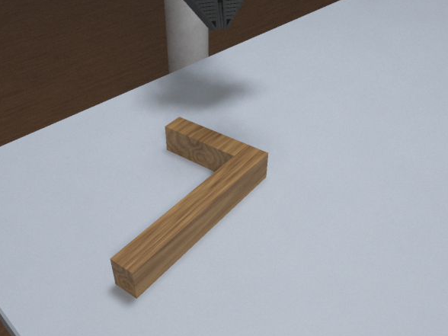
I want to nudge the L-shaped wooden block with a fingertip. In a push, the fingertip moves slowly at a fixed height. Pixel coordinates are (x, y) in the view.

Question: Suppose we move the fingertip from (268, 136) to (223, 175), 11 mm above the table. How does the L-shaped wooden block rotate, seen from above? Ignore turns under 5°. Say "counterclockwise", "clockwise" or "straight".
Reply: straight
